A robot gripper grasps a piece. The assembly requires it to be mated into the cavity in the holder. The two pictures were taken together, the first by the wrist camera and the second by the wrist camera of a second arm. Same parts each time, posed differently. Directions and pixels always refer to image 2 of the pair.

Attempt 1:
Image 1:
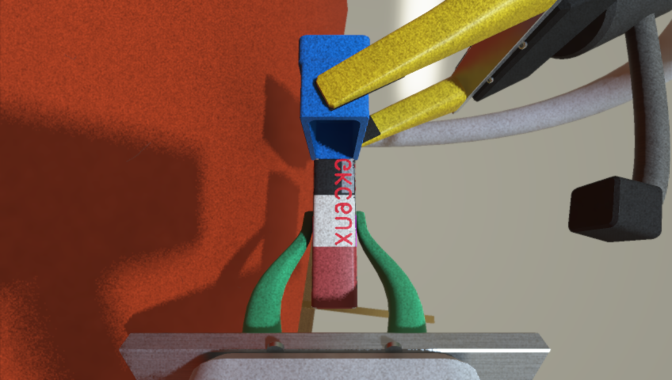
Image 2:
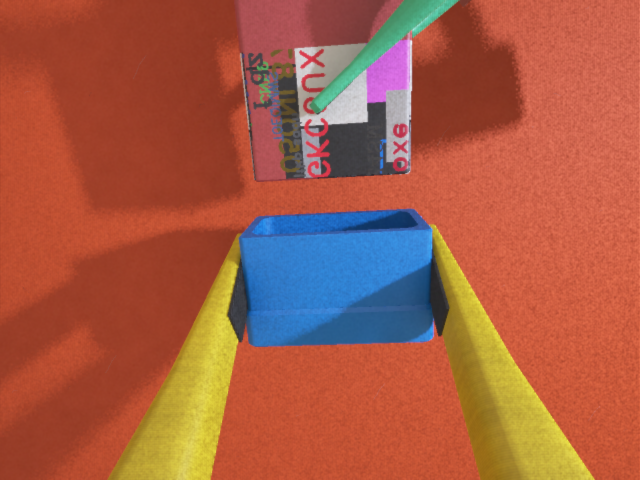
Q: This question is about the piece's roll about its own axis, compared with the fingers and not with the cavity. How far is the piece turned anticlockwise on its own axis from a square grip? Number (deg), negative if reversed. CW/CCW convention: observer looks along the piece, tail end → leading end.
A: 0
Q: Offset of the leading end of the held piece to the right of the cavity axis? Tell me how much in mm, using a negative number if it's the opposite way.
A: 0
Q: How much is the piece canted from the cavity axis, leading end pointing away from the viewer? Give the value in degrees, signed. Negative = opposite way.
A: 0
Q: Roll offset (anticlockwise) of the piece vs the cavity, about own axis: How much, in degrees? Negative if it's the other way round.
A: 0
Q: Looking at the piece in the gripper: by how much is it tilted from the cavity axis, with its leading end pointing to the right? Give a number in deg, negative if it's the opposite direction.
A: 0
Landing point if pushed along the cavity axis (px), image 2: (334, 221)
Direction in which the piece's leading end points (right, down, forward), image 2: [0.06, 0.95, 0.29]

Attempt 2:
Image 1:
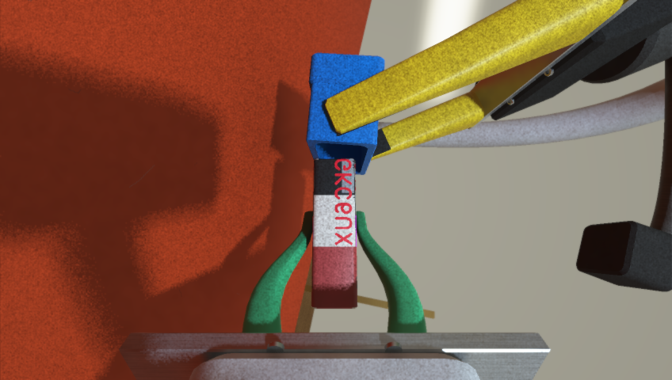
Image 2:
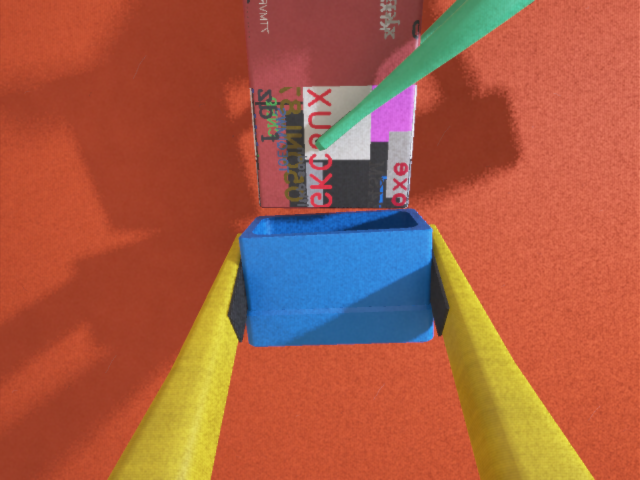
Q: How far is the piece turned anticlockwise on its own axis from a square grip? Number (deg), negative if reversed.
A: 0
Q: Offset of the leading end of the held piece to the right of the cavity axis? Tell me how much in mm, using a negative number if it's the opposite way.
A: 0
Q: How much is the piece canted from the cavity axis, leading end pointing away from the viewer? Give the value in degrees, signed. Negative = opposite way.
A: 5
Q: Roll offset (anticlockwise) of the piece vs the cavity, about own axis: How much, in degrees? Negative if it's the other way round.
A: -1
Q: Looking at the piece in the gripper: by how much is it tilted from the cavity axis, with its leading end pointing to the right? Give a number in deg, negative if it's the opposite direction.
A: -3
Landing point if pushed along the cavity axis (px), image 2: (334, 219)
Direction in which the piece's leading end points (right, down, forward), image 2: [0.02, 0.93, 0.37]
